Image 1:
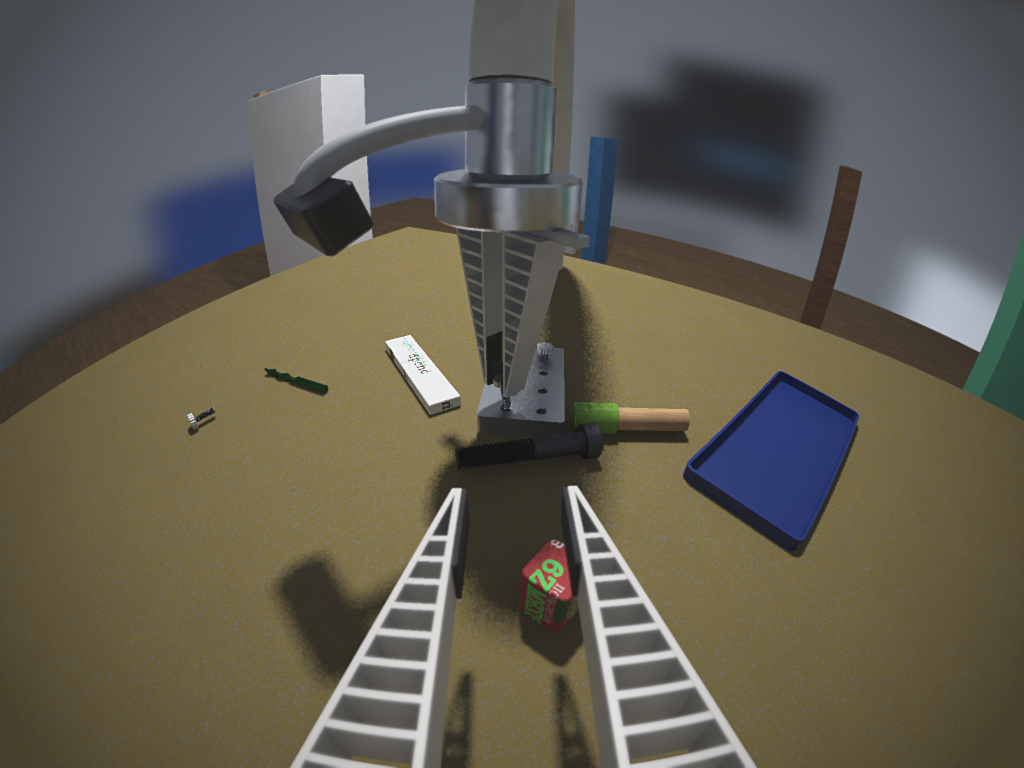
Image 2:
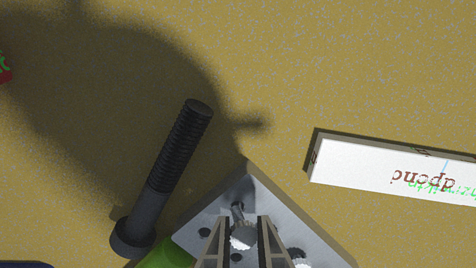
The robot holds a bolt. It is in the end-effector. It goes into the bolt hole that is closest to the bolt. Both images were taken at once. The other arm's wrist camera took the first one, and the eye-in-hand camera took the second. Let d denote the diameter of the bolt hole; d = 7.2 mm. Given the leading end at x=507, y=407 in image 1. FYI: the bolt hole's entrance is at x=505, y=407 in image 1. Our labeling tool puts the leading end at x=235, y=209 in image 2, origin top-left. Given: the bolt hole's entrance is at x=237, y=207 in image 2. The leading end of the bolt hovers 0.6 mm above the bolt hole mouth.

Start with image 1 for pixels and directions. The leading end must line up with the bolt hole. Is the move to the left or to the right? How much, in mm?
1.2 mm left
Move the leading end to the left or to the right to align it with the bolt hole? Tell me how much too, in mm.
1.2 mm left
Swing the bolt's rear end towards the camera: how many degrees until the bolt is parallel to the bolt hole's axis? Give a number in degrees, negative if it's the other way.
+5
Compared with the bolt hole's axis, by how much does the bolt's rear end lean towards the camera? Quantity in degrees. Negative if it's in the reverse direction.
-5
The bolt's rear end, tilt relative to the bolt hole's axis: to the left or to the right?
left
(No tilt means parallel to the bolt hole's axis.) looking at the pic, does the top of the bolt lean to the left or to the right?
left
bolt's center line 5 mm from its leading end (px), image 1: x=506, y=401
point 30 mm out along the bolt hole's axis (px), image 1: x=506, y=373
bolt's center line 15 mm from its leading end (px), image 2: x=240, y=225
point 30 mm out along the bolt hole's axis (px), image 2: x=237, y=245
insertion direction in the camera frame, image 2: [-0.01, -0.40, 0.92]
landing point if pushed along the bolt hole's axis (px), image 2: x=235, y=208
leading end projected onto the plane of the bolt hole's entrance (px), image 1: x=507, y=408
